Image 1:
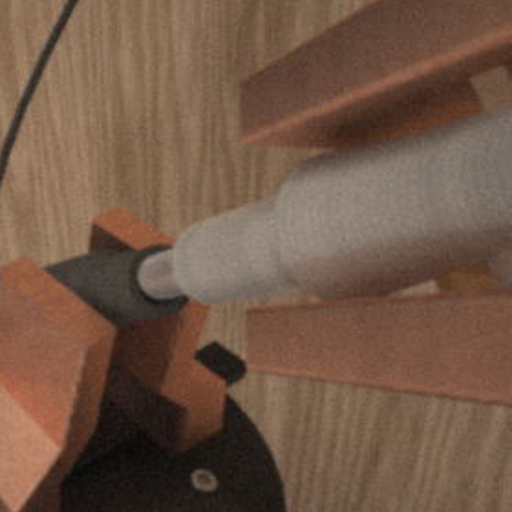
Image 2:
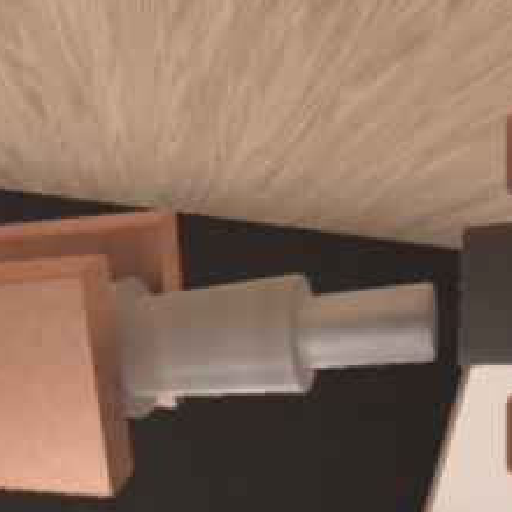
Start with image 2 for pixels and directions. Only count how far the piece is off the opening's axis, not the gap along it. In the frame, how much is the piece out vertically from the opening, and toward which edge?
1.6 mm, toward the bottom edge
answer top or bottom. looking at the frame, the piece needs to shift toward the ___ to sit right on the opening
top
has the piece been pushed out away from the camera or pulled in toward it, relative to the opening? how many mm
pushed out away from the camera, 0.8 mm
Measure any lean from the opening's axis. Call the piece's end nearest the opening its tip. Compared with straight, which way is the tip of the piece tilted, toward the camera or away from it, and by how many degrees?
Toward the camera, 3°
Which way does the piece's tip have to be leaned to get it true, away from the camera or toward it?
Away
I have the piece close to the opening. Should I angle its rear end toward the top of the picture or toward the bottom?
Top
